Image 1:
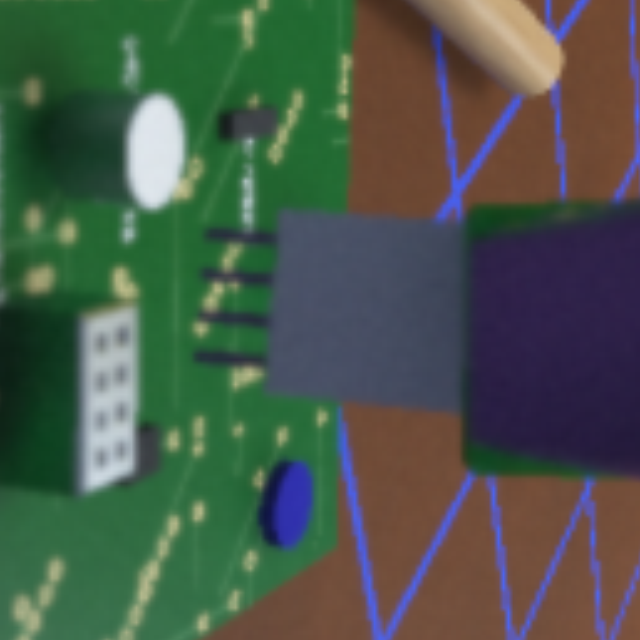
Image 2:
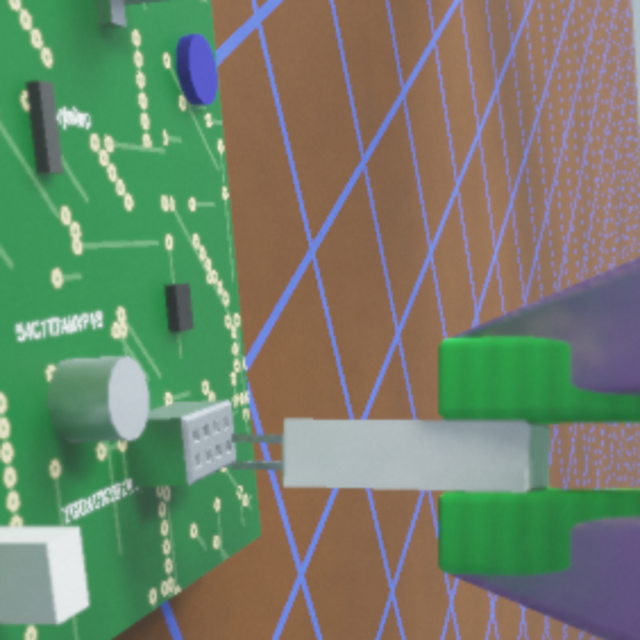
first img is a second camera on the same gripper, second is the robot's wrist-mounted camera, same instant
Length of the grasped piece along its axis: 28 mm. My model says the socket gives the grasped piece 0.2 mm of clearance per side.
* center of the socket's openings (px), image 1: [111, 397]
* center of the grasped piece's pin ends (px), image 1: [212, 295]
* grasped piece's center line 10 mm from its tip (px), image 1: [357, 308]
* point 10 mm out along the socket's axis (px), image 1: [251, 416]
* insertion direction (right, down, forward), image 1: [-0.95, -0.11, 0.30]
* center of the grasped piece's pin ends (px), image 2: [249, 451]
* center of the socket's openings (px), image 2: [212, 441]
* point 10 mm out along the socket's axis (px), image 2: [304, 438]
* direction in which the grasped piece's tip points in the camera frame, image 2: [-0.97, -0.02, 0.24]
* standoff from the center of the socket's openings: 7.0 mm
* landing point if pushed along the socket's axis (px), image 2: [181, 453]
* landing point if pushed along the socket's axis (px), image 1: [113, 284]
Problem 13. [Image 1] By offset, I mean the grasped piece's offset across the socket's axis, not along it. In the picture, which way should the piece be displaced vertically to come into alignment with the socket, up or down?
Down
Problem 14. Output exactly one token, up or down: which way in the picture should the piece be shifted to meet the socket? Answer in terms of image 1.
down
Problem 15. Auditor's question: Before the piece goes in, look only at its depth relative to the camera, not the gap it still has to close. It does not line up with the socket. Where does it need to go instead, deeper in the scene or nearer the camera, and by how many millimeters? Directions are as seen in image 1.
Deeper in the scene, 1.6 mm
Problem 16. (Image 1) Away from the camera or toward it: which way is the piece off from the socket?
toward
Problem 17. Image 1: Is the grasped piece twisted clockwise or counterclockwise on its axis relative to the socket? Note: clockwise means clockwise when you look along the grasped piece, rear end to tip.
clockwise
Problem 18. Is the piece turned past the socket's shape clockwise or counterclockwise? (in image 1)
clockwise
